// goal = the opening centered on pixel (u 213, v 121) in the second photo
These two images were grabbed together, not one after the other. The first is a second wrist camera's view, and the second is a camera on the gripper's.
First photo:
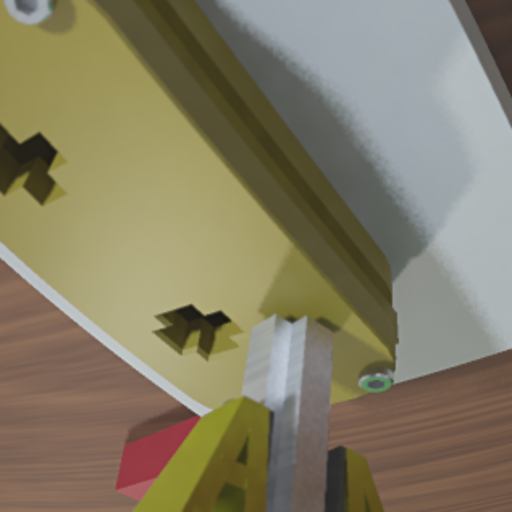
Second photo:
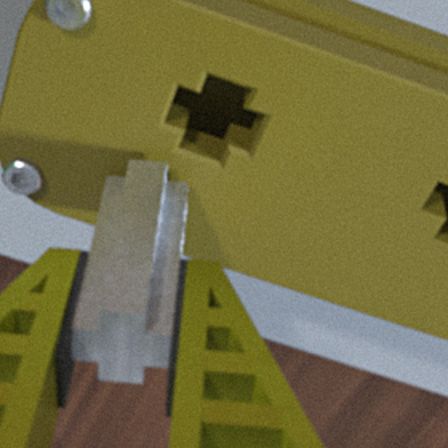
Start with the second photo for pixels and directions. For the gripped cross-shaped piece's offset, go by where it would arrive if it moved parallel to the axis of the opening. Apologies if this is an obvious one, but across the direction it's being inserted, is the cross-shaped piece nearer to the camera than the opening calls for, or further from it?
further
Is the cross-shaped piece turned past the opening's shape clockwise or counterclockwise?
counterclockwise
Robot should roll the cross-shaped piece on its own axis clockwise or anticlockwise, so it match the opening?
clockwise
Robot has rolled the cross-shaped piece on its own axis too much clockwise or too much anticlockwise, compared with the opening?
anticlockwise
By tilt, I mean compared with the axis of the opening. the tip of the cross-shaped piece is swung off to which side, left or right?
left
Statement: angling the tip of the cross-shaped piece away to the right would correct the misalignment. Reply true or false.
true
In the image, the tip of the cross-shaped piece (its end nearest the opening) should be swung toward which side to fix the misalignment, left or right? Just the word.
right
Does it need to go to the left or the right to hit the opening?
right
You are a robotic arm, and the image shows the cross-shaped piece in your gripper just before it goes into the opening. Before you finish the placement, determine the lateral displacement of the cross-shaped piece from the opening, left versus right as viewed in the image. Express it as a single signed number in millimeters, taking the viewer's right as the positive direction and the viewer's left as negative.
-6.9 mm
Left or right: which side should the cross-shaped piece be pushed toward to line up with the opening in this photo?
right
